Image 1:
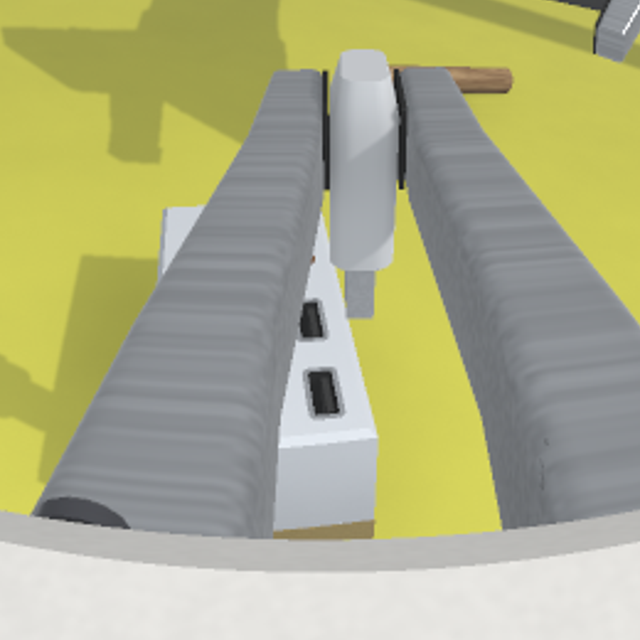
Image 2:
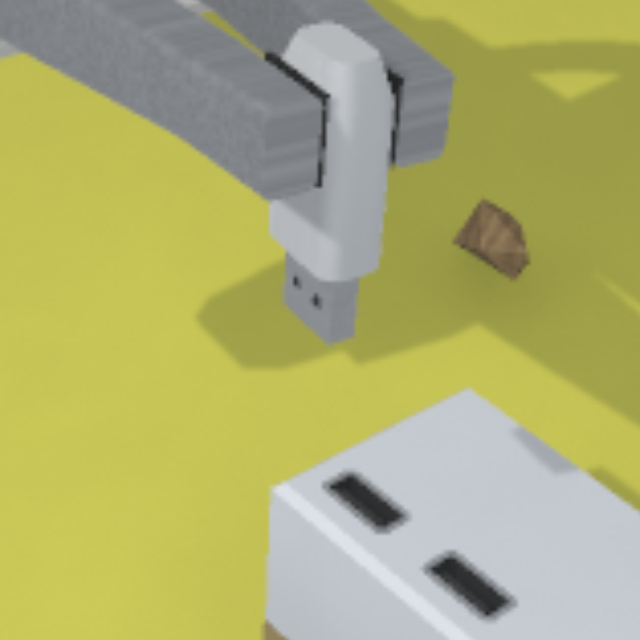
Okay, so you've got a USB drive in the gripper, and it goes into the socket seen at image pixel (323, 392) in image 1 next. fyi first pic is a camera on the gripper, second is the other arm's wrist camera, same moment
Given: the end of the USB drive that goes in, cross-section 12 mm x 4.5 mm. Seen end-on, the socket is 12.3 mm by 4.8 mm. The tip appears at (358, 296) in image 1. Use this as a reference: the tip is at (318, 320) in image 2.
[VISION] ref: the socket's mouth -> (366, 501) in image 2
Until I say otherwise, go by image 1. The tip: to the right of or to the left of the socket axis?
Right

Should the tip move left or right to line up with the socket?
Left

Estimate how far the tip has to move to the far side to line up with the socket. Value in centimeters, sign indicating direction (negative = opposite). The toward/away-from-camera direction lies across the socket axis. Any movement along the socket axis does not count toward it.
0.70

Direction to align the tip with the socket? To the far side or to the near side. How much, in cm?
Far side, 0.70 cm

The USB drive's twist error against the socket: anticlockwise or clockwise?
The twist error is clockwise.

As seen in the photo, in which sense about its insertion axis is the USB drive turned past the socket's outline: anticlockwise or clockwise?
clockwise

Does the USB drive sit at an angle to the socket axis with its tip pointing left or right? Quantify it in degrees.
Left, 0.8°
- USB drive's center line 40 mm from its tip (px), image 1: (363, 84)
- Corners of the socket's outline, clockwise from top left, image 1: (307, 372), (331, 370), (340, 413), (314, 415)
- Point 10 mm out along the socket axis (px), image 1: (322, 358)
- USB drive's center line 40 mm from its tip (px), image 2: (335, 64)
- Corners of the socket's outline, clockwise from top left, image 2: (328, 486), (351, 474), (404, 516), (381, 530)
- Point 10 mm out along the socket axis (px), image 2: (371, 452)
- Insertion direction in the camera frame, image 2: [-0.11, 0.67, 0.73]
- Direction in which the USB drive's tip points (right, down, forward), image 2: [-0.11, 0.67, 0.74]
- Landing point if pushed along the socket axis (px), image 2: (306, 488)
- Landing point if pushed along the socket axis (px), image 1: (356, 417)

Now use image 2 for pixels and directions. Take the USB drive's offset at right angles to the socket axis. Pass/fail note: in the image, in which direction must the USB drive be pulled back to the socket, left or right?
Right

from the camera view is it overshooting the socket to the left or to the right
to the left
